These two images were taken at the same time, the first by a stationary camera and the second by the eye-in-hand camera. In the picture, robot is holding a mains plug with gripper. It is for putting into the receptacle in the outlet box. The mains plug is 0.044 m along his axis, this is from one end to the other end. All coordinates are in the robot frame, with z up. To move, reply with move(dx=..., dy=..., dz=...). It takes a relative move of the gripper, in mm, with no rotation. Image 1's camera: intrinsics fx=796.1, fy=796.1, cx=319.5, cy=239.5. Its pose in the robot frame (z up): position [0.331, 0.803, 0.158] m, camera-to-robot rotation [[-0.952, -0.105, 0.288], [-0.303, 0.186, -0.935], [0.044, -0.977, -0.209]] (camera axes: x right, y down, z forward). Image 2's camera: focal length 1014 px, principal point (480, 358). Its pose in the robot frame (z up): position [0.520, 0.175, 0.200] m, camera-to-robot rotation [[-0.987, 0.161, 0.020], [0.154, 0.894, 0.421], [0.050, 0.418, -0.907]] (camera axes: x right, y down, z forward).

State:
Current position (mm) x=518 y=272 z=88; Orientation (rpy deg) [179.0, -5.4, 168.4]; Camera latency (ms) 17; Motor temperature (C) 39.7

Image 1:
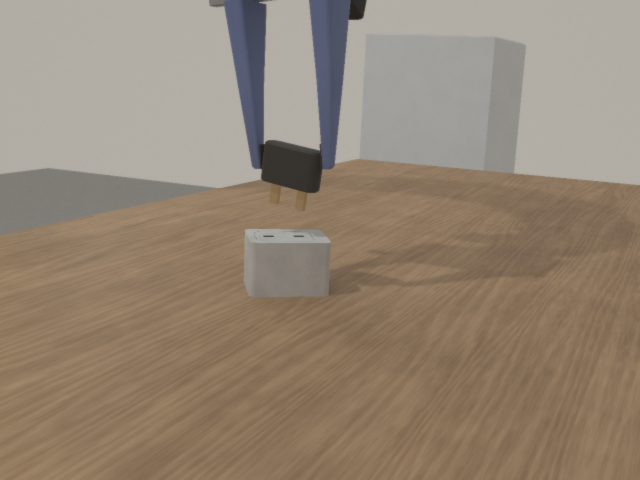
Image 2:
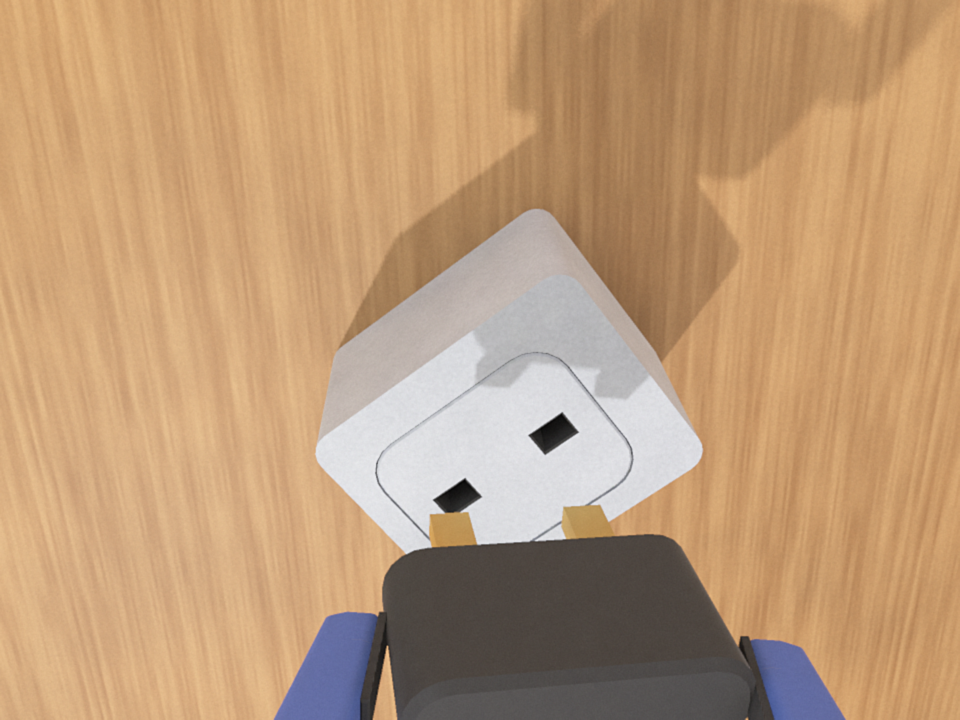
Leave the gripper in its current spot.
move(dx=0, dy=0, dz=0)
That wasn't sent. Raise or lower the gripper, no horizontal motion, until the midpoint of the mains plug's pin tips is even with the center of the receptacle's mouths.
move(dx=0, dy=0, dz=-21)
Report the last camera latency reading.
17 ms
